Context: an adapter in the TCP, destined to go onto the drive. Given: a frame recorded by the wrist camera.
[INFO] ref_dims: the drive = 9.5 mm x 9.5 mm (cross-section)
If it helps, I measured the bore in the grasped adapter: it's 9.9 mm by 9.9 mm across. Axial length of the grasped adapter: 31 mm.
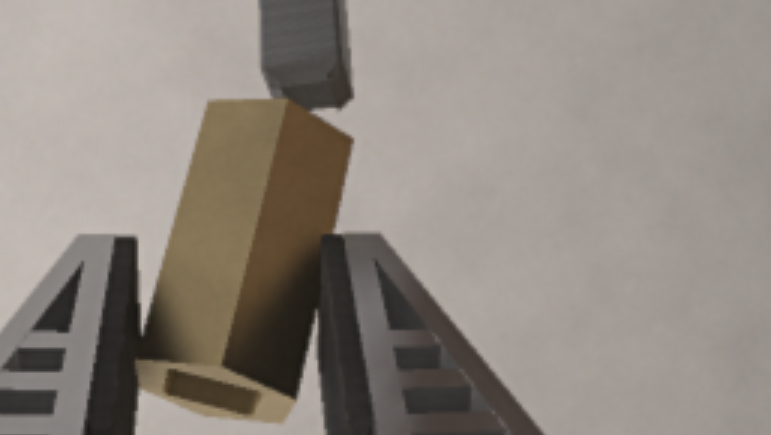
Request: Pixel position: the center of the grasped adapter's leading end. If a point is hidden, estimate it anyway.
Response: (275, 137)

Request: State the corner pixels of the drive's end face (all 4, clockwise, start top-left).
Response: (268, 83), (336, 73), (347, 110), (282, 120)

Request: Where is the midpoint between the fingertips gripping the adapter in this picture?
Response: (229, 296)

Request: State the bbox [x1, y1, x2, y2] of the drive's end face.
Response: [268, 73, 347, 120]

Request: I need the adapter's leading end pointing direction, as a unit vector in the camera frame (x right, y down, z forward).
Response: [0.23, -0.84, 0.50]

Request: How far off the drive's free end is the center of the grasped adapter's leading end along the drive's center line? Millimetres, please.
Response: 4.7 mm

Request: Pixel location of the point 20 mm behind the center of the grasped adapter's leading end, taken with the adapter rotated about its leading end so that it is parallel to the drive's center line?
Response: (280, 297)

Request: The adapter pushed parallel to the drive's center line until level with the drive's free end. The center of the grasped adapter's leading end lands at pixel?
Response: (274, 103)

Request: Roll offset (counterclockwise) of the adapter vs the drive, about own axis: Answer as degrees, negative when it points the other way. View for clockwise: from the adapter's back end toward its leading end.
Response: -21

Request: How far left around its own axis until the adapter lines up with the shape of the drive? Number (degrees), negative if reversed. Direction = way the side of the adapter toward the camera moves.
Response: 21

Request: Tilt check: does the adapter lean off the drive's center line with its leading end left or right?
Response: Right

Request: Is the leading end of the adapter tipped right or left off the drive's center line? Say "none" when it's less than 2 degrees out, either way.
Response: Right

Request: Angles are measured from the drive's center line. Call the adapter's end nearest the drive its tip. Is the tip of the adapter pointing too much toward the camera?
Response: Yes

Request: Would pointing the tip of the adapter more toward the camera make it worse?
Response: Yes

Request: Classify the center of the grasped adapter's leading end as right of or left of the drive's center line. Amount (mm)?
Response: 4.0 mm left

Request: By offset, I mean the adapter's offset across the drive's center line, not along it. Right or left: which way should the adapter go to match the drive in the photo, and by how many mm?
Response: Right, 4.0 mm
